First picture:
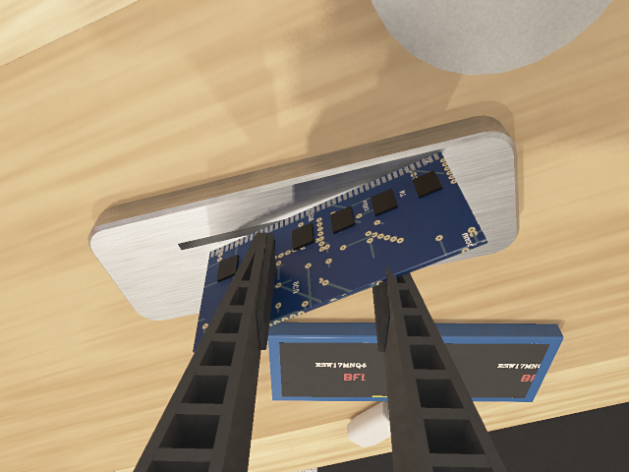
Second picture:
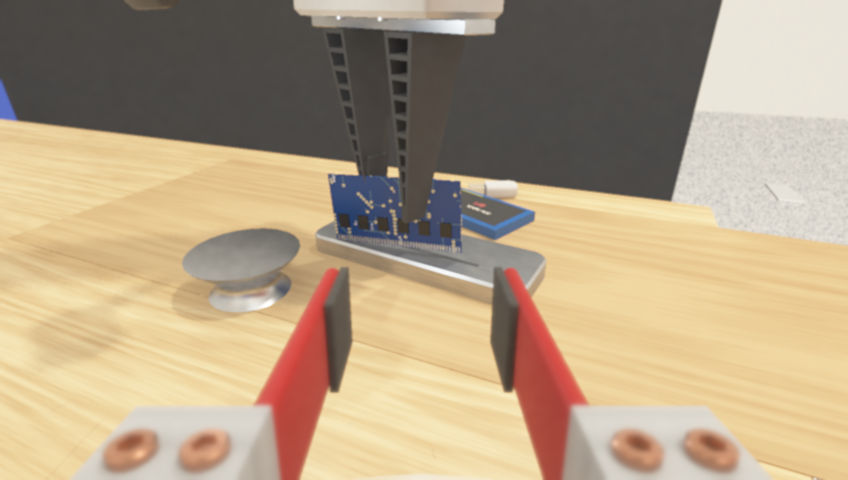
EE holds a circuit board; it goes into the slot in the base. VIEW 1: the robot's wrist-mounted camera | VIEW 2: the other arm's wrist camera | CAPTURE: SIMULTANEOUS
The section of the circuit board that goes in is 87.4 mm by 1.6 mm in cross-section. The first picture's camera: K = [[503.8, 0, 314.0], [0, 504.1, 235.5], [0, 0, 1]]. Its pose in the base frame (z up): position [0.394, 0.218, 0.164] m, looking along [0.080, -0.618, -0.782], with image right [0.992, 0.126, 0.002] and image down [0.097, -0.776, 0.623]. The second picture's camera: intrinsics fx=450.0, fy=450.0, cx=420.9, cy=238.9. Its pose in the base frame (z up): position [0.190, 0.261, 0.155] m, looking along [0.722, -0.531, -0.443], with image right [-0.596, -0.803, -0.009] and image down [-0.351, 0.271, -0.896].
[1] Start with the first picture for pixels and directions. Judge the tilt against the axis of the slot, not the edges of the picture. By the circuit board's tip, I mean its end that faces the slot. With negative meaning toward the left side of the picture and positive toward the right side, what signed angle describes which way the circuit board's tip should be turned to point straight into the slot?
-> +3°

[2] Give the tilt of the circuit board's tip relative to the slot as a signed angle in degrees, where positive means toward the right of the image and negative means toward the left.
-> -3°

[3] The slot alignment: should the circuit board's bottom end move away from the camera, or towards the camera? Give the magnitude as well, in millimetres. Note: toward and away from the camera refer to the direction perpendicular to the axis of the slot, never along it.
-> 8.4 mm away

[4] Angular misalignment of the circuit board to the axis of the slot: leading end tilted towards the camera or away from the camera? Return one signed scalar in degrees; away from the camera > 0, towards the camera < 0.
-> 1

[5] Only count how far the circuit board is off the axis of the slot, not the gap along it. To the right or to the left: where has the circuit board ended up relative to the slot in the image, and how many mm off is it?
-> To the right, 8.8 mm

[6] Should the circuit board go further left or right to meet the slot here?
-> left

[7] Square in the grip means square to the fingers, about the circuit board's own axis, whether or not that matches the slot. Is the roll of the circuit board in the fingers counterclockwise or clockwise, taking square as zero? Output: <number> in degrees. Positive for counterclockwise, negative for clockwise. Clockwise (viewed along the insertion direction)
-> 26

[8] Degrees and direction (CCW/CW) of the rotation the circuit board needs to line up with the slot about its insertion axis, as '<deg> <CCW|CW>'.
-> 10 CW

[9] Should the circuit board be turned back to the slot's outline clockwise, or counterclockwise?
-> clockwise
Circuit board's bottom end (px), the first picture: (319, 205)
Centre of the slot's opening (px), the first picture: (294, 220)
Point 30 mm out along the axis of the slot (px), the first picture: (291, 279)
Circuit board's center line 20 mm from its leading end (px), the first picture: (323, 242)
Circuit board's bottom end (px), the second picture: (396, 245)
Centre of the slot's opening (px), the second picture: (415, 249)
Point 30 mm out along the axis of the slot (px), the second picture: (414, 206)
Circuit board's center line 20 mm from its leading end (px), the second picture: (394, 216)
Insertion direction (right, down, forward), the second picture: [0.01, 0.90, 0.44]
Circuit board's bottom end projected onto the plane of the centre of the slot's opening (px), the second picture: (396, 248)
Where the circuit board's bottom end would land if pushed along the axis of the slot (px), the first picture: (319, 201)

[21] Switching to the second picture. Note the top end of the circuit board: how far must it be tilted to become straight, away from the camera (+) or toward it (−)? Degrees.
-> -2°

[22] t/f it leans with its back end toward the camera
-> false
